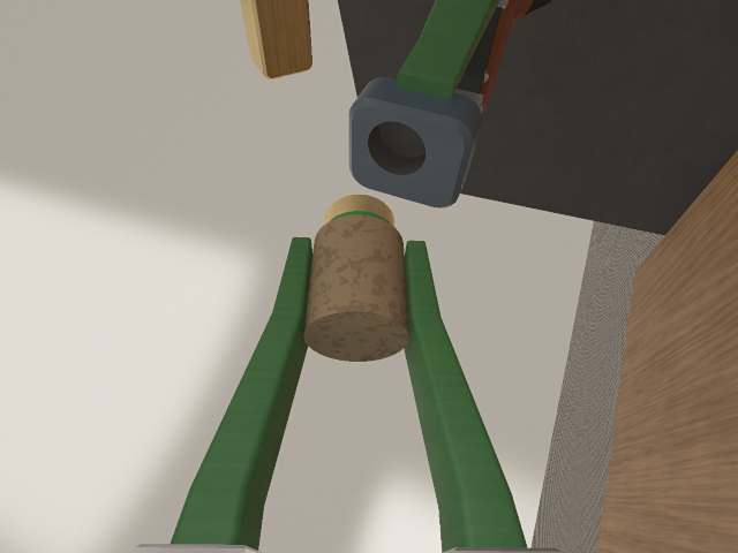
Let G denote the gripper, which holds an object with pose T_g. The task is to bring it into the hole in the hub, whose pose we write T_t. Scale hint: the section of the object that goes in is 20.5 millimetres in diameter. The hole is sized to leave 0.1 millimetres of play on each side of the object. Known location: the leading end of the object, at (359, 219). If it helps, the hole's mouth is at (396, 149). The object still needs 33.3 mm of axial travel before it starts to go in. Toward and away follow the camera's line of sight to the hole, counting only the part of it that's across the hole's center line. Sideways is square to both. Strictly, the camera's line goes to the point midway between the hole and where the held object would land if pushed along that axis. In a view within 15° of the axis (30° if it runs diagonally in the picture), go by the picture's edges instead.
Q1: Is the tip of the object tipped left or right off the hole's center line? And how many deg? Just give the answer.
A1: Left, 20°

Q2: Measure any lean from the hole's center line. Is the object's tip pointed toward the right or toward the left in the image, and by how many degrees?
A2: Toward the left, 20°

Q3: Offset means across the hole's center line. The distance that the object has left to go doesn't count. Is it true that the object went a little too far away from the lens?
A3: Yes

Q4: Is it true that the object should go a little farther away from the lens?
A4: No

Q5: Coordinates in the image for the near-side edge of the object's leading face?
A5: (371, 196)

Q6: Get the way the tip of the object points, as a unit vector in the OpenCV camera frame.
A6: [0.01, -0.80, 0.60]

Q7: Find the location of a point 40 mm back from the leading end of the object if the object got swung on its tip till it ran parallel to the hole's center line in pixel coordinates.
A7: (298, 327)

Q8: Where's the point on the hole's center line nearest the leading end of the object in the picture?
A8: (359, 214)

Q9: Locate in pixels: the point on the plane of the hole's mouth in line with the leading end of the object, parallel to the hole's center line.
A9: (396, 154)
